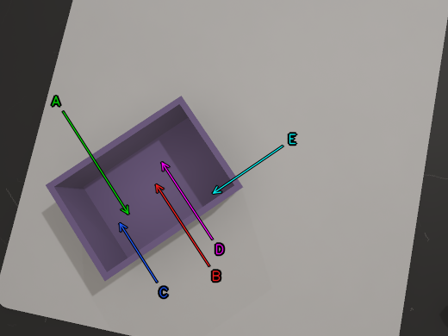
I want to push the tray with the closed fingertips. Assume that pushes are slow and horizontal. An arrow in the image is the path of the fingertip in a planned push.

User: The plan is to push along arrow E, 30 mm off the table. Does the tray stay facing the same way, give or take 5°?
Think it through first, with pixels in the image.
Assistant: The push goes from [282, 146] to [213, 193].
In the image, it goes mostly left.
The center of mass is at [154, 186].
The push's line passes below the center of mass.
Pushing left, below the center of mass, turns it clockwise.
Answer: No
